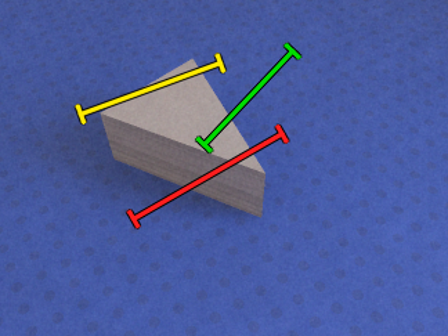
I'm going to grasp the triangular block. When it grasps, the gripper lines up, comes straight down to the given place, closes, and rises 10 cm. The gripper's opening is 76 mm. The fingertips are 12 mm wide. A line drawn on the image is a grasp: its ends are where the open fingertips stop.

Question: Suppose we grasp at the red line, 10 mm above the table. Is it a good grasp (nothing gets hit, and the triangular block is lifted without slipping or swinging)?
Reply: Yes
